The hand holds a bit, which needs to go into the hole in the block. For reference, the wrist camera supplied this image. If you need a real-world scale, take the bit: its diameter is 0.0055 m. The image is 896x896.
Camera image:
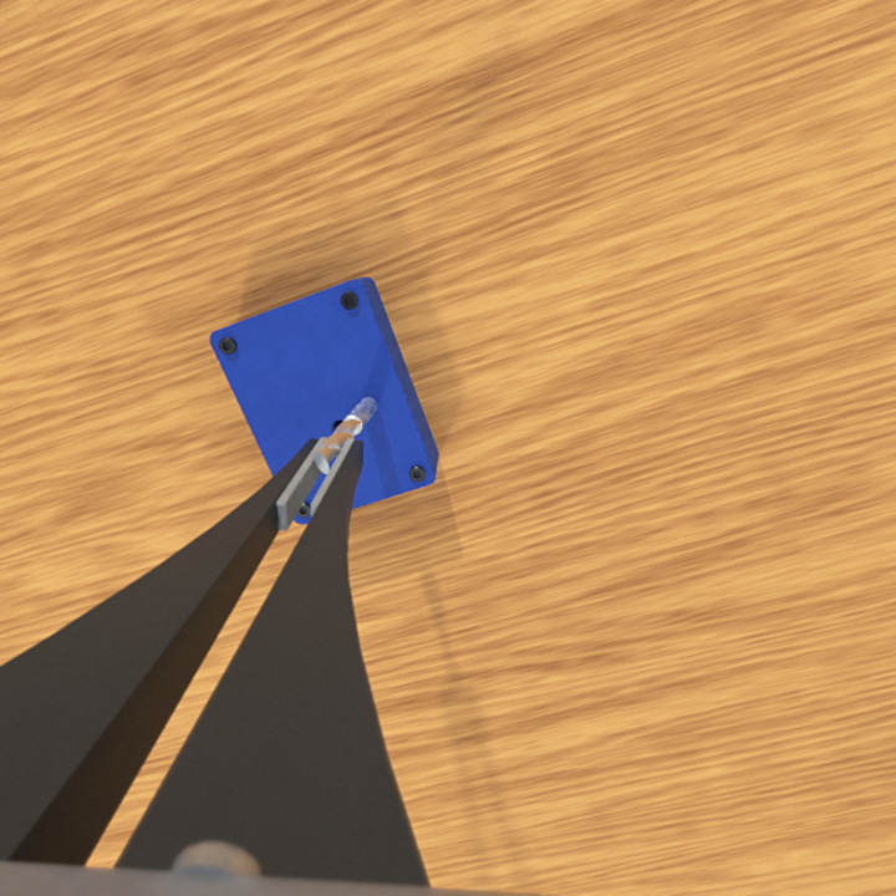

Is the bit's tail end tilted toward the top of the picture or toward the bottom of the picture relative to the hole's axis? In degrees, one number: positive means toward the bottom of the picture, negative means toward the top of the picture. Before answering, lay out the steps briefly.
Leading end at (368, 405)
50 mm back along its center line: (334, 447)
If it were straight, that would be at (335, 457)
The difference has a component of 10.0 px toward the top of the picture
At about 3.99 px/mm, that's 10.0 / 3.99 = 2.5 mm
Its tail end leans asin(2.5 / 50) = 3° that way, so its leading end points toward the bottom of the picture
Answer: -3
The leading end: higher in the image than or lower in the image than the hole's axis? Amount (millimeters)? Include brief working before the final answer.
Leading end at (368, 405), hole at (341, 429)
Gap along the axis ≈ 1.5 mm
Pushed straight in, it lands at (369, 404)
Its miss has a component of 25.0 px toward the top of the picture
Scale that way ≈ 2.99 px/mm
Offset = 25.0 / 2.99 = 8.4 mm
Answer: Higher, 8.4 mm
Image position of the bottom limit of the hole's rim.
(342, 438)
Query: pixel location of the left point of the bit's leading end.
(362, 405)
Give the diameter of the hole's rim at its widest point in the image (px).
19 px
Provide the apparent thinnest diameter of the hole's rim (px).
18 px
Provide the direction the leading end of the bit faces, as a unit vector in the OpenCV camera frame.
[0.04, -0.27, 0.96]
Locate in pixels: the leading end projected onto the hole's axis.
(340, 430)
